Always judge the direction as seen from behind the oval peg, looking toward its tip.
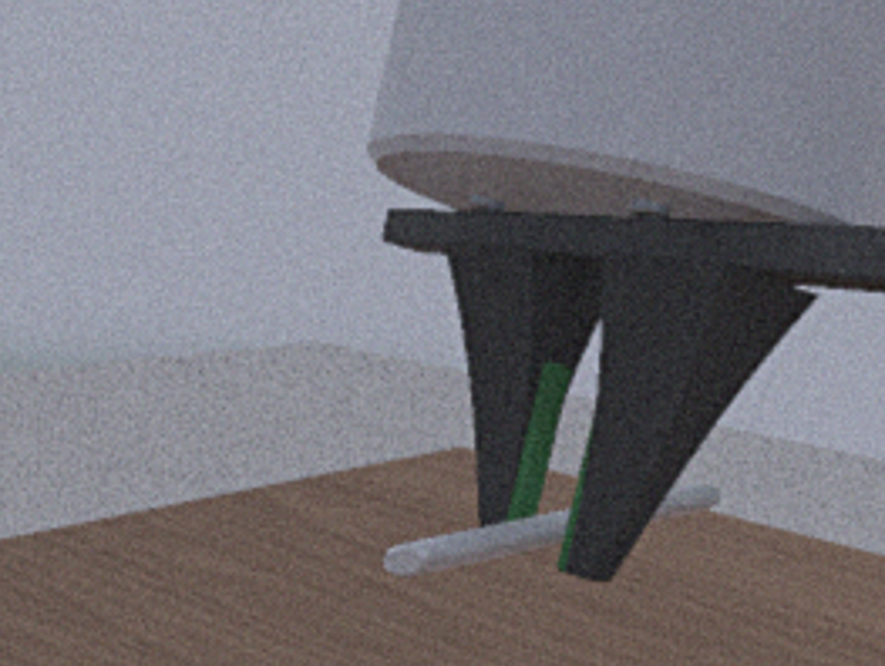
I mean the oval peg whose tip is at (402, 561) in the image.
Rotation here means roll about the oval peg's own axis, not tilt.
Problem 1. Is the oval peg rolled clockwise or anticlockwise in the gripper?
clockwise
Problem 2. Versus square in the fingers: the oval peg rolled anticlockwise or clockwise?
clockwise
